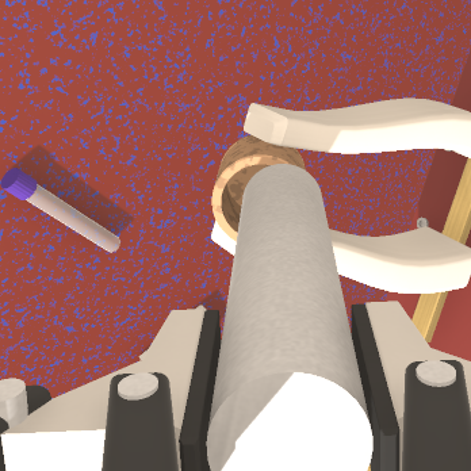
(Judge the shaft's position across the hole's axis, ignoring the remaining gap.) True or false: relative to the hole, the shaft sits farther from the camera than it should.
False

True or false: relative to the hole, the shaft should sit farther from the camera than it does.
True

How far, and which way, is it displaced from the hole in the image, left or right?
5 mm right
